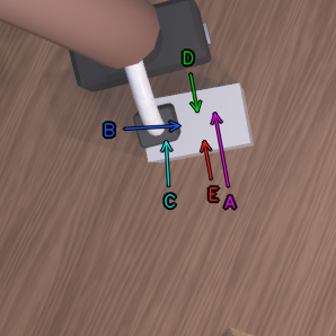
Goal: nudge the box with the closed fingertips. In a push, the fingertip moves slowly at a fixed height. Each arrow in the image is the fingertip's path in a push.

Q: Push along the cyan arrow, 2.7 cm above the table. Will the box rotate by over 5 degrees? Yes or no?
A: Yes
